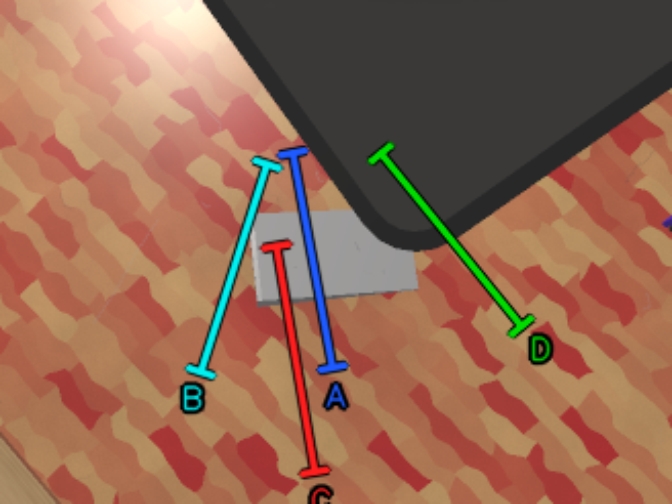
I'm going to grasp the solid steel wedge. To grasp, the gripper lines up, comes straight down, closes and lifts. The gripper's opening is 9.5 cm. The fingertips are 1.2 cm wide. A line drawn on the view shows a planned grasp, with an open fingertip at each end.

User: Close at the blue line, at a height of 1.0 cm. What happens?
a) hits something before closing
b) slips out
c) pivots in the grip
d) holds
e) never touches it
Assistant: d
